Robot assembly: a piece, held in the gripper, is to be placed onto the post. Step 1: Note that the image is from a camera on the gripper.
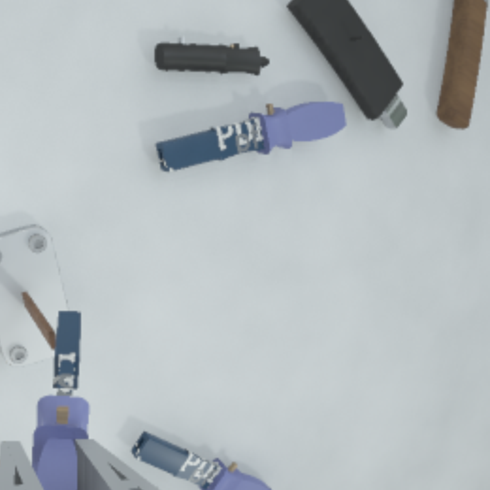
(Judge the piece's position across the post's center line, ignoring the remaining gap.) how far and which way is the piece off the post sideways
3.4 mm right

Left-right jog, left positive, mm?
3.4 mm

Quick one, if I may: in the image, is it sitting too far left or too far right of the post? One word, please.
right

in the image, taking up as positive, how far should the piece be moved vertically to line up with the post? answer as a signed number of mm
-5.4 mm

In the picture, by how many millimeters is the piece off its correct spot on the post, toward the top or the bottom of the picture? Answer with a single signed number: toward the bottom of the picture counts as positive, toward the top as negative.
-5.4 mm

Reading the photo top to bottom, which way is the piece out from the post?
Toward the top

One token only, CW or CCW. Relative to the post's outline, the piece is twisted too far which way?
CW

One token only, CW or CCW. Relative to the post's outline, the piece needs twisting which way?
CCW

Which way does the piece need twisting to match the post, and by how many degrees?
Counterclockwise, 13°

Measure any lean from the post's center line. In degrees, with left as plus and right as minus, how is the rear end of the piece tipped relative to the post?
+15°

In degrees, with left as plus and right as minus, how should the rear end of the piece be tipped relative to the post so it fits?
-15°

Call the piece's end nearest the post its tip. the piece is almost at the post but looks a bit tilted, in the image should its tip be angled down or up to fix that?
its tip should be angled down.

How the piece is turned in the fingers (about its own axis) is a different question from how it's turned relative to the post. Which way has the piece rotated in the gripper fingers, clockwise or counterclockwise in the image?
Counterclockwise
